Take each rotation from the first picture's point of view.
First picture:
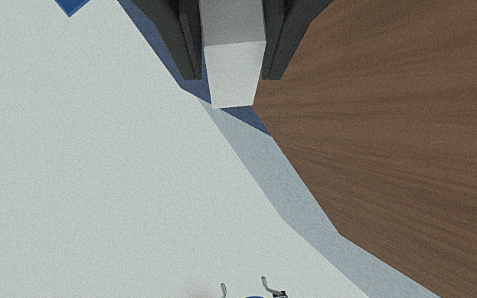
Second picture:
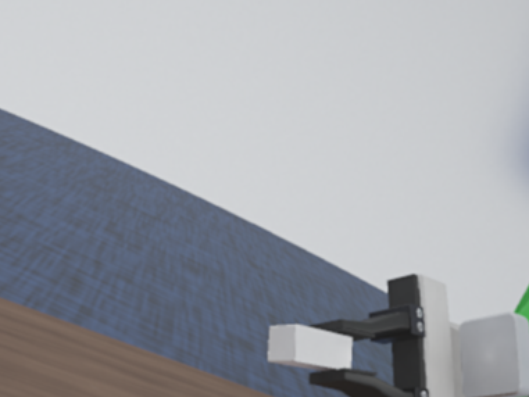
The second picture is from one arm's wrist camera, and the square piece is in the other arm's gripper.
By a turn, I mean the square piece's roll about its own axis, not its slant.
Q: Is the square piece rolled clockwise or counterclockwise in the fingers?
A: counterclockwise
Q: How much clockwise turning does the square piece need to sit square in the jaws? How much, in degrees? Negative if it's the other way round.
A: 6
